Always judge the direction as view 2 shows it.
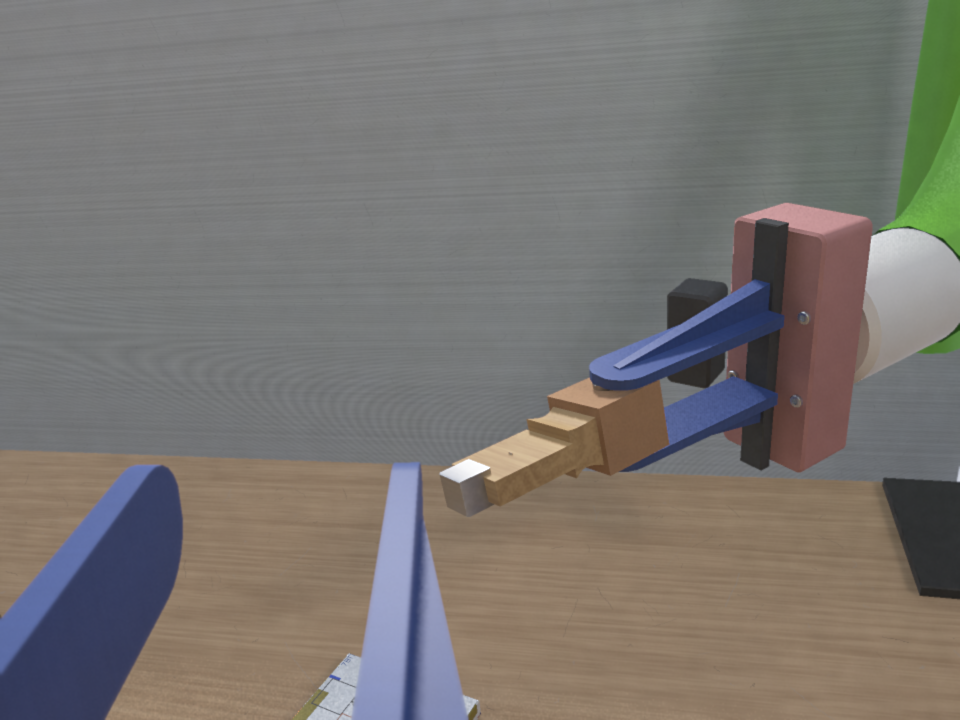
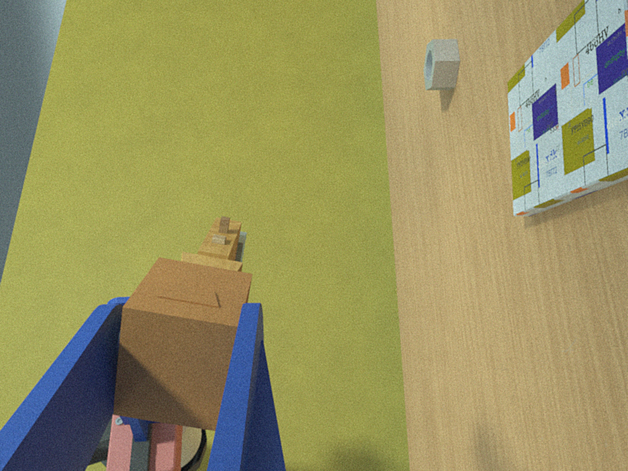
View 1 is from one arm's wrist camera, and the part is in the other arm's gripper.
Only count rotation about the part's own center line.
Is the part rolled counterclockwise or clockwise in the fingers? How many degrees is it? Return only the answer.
clockwise, 11 deg

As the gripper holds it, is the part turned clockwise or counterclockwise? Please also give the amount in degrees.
clockwise, 11 deg

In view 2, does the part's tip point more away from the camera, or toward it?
away
